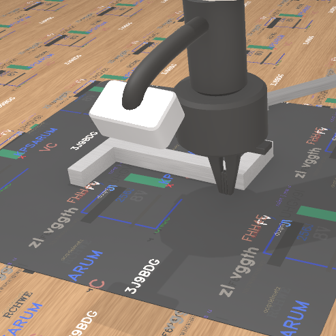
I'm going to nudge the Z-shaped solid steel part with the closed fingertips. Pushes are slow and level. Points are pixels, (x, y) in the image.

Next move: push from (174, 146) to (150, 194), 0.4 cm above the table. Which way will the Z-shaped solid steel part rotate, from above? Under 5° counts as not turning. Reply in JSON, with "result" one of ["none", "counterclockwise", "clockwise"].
{"result": "counterclockwise"}
